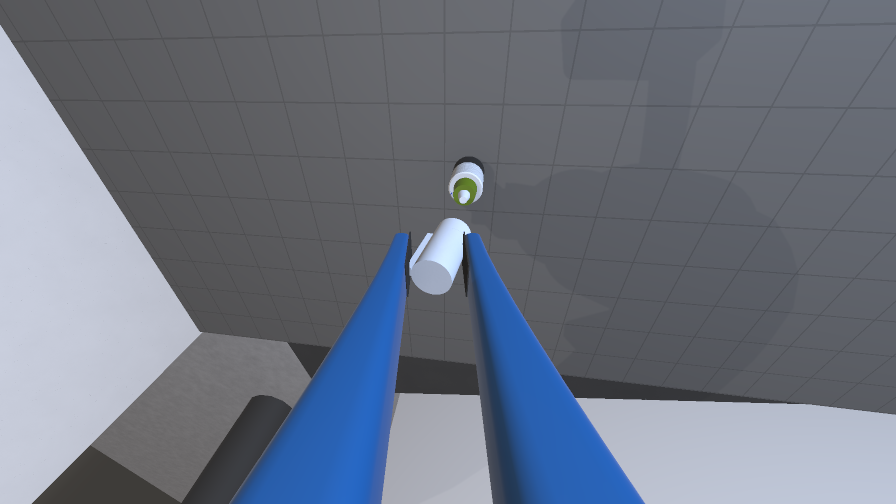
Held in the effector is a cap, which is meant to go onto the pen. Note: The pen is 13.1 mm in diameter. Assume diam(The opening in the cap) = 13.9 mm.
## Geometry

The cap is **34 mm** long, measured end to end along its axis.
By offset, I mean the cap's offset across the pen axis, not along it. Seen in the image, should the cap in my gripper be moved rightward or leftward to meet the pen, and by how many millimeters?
Rightward, 1 mm

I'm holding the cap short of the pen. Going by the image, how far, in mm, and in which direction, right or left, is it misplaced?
1 mm, left

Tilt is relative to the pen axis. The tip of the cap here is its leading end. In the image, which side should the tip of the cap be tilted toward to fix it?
Left

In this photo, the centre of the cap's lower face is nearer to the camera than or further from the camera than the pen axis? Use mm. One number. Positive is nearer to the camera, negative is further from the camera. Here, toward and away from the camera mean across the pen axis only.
-7

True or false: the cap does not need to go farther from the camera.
True

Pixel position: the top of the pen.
(463, 200)

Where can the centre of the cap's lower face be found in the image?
(454, 233)

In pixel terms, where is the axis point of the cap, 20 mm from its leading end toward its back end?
(441, 257)

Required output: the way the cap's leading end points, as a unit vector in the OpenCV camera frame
[0.30, -0.55, 0.78]

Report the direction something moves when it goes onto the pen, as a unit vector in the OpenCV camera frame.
[0.15, -0.56, 0.81]

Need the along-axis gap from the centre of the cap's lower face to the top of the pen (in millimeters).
23

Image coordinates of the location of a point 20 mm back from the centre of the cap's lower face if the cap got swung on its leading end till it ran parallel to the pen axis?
(448, 257)

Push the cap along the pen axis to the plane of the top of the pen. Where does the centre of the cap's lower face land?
(458, 211)
